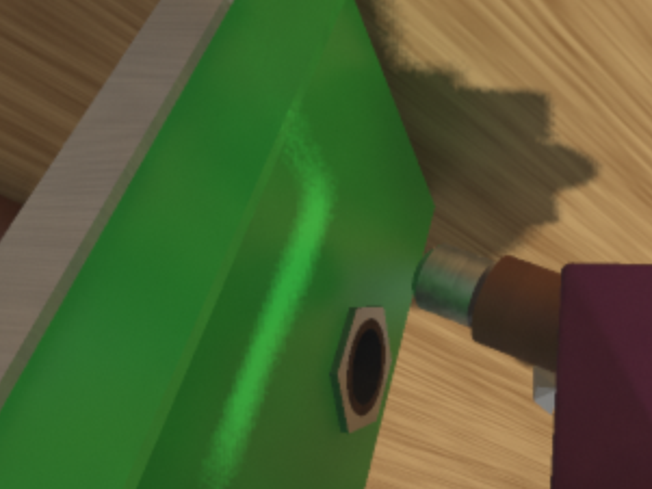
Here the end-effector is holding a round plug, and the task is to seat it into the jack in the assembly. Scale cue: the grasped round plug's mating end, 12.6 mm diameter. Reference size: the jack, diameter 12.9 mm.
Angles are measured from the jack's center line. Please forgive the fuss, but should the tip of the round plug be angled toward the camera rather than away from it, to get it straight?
Yes
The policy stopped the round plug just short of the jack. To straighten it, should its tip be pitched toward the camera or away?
Its tip should be pitched toward the camera.
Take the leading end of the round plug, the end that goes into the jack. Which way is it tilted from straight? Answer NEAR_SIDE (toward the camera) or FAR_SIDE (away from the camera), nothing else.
FAR_SIDE
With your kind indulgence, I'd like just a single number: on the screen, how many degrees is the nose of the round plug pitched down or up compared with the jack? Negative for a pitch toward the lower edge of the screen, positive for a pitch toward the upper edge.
+18°
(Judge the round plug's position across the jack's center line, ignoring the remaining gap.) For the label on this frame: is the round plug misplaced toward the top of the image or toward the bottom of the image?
Top
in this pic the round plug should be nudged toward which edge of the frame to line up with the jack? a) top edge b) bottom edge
b
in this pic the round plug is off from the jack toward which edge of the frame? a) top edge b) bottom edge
a
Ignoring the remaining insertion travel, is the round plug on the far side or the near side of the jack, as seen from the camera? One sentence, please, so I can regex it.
It is on the far side.
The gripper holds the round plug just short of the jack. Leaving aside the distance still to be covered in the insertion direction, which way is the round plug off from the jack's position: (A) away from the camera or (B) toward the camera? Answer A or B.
A
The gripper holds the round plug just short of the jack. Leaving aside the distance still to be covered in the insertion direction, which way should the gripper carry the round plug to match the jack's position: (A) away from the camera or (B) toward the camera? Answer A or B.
B
